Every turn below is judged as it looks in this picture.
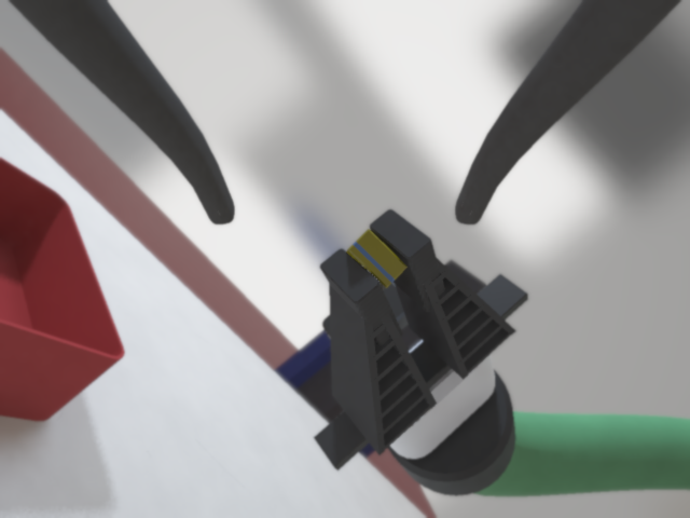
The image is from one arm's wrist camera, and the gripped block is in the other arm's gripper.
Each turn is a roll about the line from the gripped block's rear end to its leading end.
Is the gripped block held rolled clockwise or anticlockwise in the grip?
Anticlockwise
